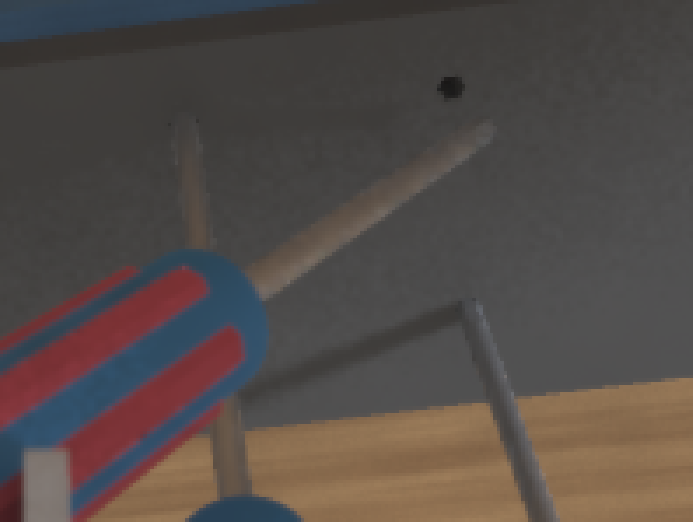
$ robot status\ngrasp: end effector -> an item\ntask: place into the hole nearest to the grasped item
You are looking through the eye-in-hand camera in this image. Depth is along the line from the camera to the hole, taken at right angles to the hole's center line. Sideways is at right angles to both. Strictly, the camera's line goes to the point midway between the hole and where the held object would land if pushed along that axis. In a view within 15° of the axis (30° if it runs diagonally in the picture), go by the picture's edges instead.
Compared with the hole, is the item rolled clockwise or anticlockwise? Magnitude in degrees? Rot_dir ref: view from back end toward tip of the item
Can't tell exactly from this view: probably between 27.0° clockwise and 9.0° anticlockwise. A closer look or another angle would help.
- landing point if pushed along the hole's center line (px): (467, 89)

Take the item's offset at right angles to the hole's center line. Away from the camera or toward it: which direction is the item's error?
Away from the camera.
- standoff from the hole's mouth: 10.7 mm

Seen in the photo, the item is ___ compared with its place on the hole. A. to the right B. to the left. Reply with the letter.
A
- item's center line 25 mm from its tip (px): (422, 171)

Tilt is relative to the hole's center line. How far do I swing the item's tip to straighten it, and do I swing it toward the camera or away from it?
28.2°, toward the camera
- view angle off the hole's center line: 31.6°
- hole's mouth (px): (451, 87)
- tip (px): (484, 128)
